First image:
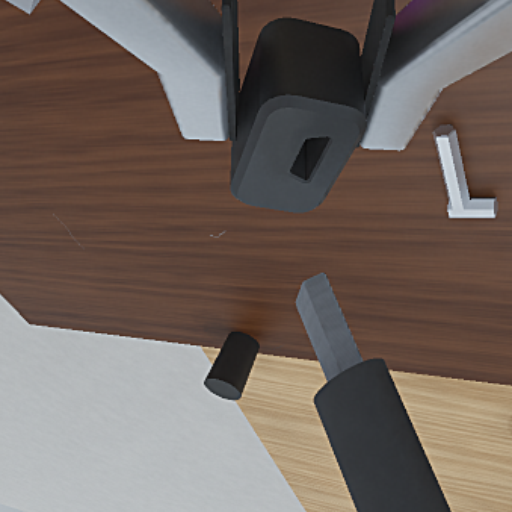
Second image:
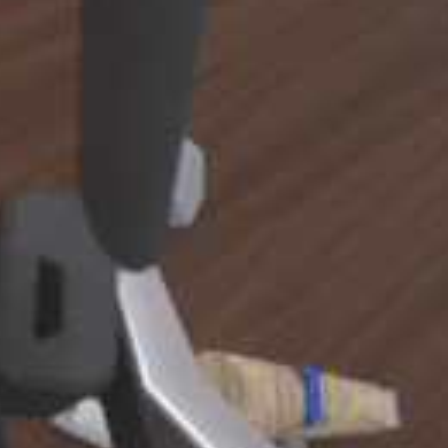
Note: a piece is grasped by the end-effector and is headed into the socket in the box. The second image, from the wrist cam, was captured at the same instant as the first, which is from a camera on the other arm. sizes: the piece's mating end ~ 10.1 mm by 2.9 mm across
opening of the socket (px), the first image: (308, 159)
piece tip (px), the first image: (308, 289)
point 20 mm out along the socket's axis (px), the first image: (312, 279)
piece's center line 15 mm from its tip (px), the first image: (352, 393)
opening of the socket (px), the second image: (50, 298)
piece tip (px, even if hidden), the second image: (118, 232)
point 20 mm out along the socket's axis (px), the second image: (115, 249)
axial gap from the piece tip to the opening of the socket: 20.6 mm
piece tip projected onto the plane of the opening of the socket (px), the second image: (51, 285)
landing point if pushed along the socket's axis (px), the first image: (304, 166)
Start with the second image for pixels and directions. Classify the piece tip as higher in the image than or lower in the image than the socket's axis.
higher
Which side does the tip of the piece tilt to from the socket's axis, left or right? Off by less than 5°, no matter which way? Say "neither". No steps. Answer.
right
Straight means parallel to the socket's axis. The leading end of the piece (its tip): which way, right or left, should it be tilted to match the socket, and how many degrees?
Left, 21°
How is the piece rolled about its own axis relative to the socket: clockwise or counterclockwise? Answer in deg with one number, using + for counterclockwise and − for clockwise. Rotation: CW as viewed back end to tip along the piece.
11
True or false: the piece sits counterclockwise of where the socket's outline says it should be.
True.
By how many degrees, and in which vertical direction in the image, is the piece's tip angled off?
2° down
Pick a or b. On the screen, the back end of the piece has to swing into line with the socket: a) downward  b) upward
a
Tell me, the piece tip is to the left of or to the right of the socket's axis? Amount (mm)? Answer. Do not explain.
0.1 mm right
